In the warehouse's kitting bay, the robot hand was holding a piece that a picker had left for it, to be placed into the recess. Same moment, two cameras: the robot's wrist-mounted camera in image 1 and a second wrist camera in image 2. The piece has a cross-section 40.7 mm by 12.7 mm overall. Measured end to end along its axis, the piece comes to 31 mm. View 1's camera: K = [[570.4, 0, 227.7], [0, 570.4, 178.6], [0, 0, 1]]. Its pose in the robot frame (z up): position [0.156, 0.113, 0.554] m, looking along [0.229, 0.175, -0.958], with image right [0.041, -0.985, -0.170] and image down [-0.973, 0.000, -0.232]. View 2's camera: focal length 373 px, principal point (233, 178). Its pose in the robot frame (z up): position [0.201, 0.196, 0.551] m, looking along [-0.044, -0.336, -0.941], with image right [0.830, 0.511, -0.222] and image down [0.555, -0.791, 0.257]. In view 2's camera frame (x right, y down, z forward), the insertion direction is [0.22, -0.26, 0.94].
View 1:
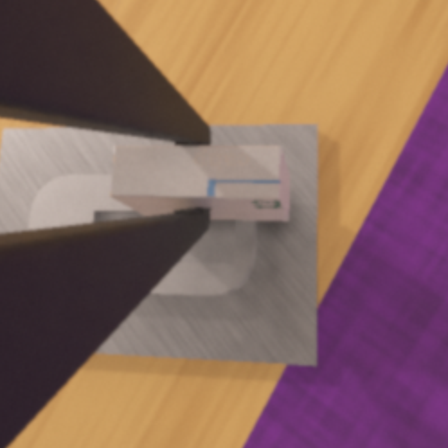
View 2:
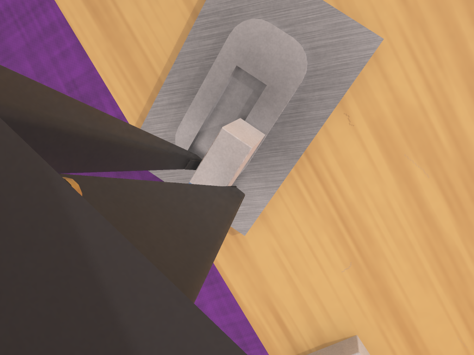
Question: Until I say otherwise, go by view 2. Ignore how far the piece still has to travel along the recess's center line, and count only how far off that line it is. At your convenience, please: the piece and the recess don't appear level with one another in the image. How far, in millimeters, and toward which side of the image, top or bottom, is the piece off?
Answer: Toward the bottom, 20 mm
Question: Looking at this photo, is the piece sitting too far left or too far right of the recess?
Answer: It's sitting too far right.
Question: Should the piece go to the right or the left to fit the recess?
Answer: It should go to the left.
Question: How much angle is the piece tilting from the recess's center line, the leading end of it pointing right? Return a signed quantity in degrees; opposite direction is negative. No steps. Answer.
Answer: 0
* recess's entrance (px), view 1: (161, 236)
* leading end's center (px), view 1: (218, 197)
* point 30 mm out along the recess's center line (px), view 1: (126, 219)
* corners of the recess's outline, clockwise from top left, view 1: (94, 210), (236, 211), (234, 264), (89, 260)
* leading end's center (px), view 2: (228, 164)
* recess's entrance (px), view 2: (225, 119)
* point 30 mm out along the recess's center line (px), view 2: (204, 128)
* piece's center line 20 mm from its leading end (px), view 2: (216, 176)
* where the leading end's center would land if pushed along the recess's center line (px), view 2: (228, 164)
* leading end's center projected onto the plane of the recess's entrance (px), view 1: (218, 197)
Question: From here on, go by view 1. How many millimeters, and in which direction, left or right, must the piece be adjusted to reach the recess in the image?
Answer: 17 mm, left
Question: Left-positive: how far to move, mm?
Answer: 17 mm
